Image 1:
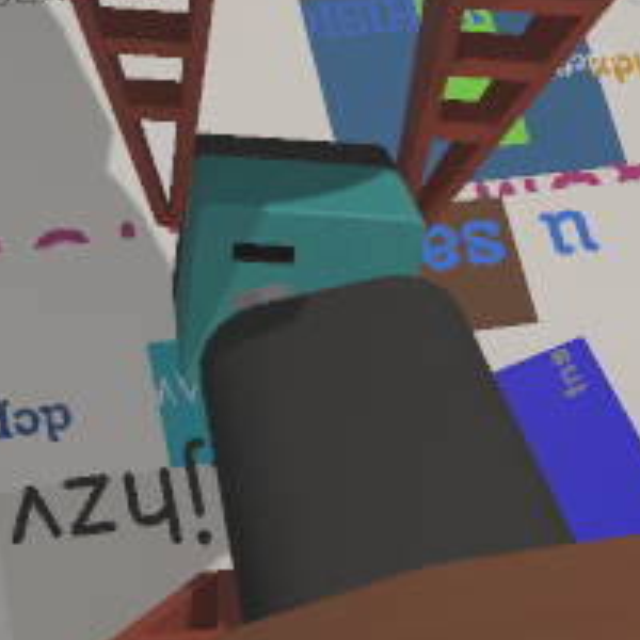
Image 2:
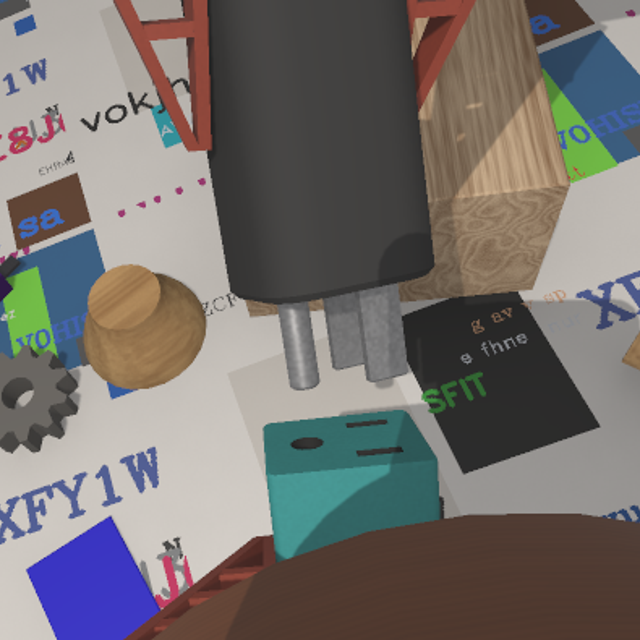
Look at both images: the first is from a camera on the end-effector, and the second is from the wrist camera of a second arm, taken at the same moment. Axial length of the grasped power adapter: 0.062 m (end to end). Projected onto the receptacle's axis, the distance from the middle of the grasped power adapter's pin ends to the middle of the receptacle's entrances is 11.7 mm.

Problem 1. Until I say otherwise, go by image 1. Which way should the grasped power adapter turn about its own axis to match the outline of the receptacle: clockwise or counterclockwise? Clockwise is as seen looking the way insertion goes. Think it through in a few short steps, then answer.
Across its tip, its midline runs from [242, 346] to [390, 313]
Matched to the receptacle, that would run from [241, 326] to [389, 333]
So it's rolled about 18° counterclockwise
Answer: clockwise
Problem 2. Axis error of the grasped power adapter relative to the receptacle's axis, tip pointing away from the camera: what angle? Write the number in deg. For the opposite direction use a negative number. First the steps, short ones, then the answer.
If it were straight, the grasped power adapter would be seen about 29° from end-on
It's seen about 34° from end-on
Its back end leans 34 - 29 = 5° farther from the camera, so its tip points closer to the camera
Answer: -5
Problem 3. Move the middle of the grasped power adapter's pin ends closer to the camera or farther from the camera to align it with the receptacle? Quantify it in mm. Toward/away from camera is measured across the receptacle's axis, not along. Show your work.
Image 1: tip at [315, 329], receptacle at [300, 305]
Image 2: tip at [339, 379], receptacle at [341, 439]
Let g be the gap along the axis, d the offset away from image 1's camera, and s the offset to the right in image 1
s ≈ 1.0 mm
In image 1 it looks 3.0 mm out along the axis: 0.46 g + 0.89 d - 0.01 s = 3.0
In image 2 it looks 9.7 mm out along the axis: 0.92 g + 0.34 d - 0.17 s = 9.7
Solving: g = 11.7 mm, d = -2.7 mm
Answer: 2.7 mm farther
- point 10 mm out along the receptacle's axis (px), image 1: [311, 345]
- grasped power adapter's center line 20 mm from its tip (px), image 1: [350, 439]
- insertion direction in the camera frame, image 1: [0.03, -0.44, 0.90]
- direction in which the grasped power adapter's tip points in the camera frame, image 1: [-0.02, -0.51, 0.86]
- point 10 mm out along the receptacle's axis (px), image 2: [337, 383]
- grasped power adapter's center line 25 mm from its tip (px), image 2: [317, 221]
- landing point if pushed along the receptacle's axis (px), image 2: [344, 446]
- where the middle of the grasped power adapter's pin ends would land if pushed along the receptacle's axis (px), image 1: [302, 283]
